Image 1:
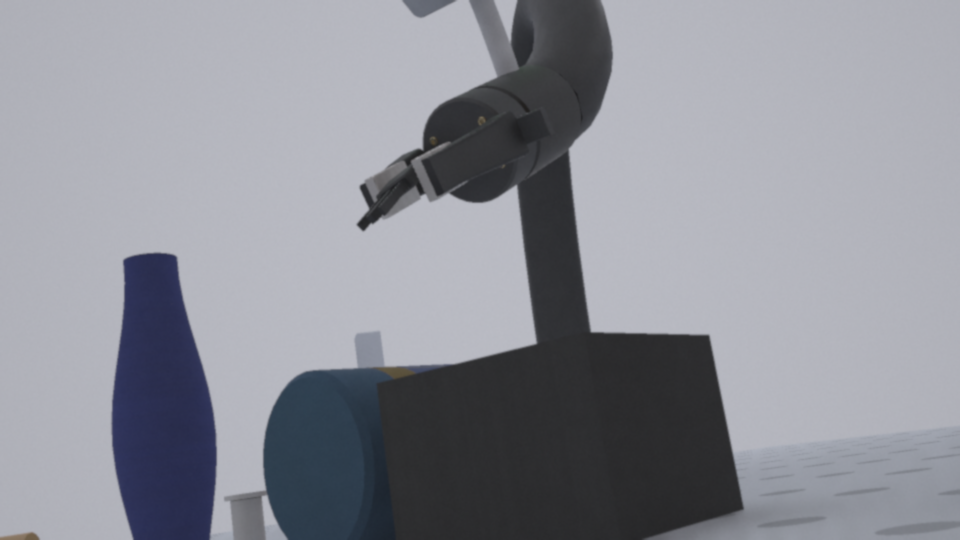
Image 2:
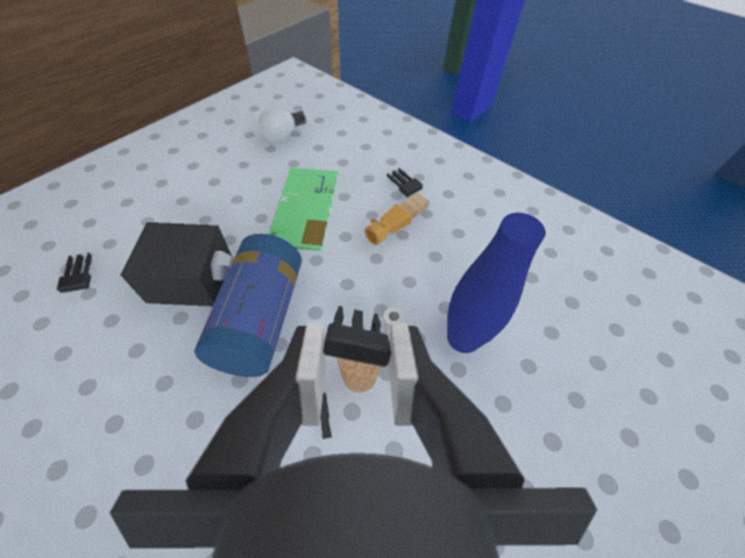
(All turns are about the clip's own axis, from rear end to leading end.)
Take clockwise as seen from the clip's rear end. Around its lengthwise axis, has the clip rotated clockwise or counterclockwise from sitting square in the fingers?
clockwise
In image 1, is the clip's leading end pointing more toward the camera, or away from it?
toward
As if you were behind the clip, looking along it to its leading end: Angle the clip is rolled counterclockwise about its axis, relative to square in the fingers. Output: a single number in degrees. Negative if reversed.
-12
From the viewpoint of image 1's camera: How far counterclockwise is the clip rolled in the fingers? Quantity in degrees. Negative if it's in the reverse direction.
12
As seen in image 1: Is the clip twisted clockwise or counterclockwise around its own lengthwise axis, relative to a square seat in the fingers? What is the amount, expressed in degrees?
counterclockwise, 12 deg
